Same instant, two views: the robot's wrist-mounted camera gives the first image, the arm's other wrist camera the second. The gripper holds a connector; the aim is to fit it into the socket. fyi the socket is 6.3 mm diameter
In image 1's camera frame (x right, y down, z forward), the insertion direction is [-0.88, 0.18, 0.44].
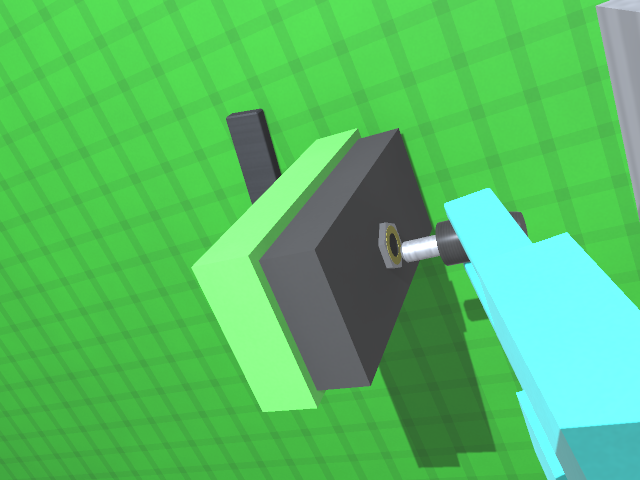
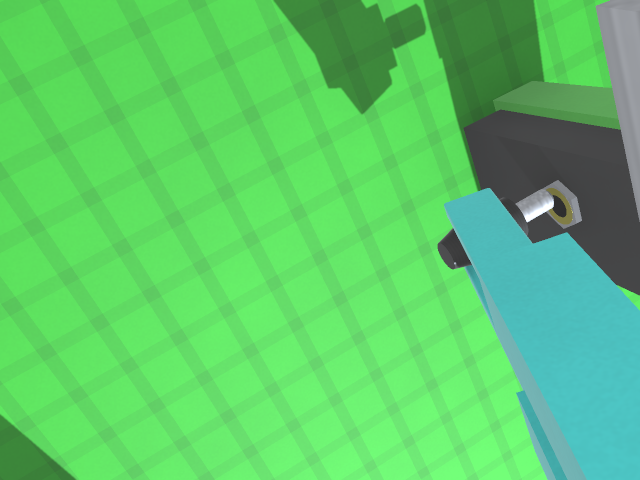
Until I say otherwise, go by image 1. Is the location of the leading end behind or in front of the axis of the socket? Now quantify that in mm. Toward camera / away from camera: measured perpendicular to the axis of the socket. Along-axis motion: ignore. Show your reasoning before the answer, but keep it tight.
Image 1: leading end at (403, 252), socket at (393, 245)
Image 2: leading end at (548, 197), socket at (558, 206)
Let g be the gap along the axis, d the offset away from image 1's camera, and s the offset downward in image 1
s ≈ 2.4 mm
In image 1 it looks 2.0 mm out along the axis: 0.94 g + 0.34 d = 2.0
In image 2 it looks -3.1 mm across the axis (down is positive): -0.83 d - 0.56 s = -3.1
Solving: g = 1.4 mm, d = 2.1 mm
Answer: behind, 2.1 mm
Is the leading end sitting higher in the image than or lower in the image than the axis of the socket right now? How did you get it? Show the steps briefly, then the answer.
Leading end at (403, 252), socket at (393, 245)
Gap along the axis ≈ 1.4 mm
Pushed straight in, it lands at (398, 253)
Its miss has a component of 9.3 px toward the bottom of the picture
Scale that way ≈ 3.83 px/mm
Offset = 9.3 / 3.83 = 2.4 mm
Answer: lower
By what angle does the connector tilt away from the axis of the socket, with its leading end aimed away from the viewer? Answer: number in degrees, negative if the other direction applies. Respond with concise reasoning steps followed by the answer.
Leading end at (403, 252)
30 mm back along its center line: (519, 227)
If it were straight, that would be at (520, 231)
The difference has a component of 0.3 px toward the viewer
At about 0.68 px/mm, that's 0.3 / 0.68 = 0.4 mm
Its back end leans asin(0.4 / 30) = 1° that way, so its leading end points away from the viewer
Answer: 1
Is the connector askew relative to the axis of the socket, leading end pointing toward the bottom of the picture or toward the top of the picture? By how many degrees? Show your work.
Leading end at (403, 252)
30 mm back along its center line: (519, 227)
If it were straight, that would be at (520, 231)
The difference has a component of 3.8 px toward the top of the picture
At about 4.16 px/mm, that's 3.8 / 4.16 = 0.9 mm
Its back end leans asin(0.9 / 30) = 2° that way, so its leading end points toward the bottom of the picture
Answer: down, 2°
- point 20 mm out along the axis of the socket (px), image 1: (469, 230)
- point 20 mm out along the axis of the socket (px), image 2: (492, 241)
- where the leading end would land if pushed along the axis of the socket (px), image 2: (553, 194)
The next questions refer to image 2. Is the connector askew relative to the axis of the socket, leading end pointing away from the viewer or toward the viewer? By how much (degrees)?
toward, 1°
